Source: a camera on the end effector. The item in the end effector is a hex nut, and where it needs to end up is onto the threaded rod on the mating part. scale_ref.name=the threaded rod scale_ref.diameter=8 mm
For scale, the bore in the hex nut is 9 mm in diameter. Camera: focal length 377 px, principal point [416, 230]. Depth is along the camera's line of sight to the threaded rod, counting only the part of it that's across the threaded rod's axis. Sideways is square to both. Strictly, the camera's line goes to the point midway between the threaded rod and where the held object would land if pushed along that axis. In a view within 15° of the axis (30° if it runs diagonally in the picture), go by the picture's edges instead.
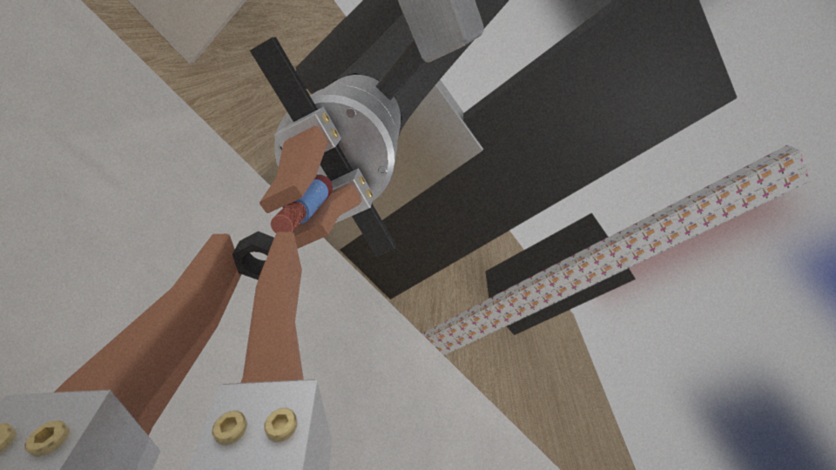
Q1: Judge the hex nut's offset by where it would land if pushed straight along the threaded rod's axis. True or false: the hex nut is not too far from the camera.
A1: False

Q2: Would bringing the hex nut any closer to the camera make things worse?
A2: No

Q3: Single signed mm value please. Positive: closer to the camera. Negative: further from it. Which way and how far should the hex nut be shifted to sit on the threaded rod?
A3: 2.9

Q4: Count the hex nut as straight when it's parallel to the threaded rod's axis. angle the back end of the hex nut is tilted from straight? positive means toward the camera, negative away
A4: -5°

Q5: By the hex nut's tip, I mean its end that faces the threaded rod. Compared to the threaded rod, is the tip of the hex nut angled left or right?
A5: Left.
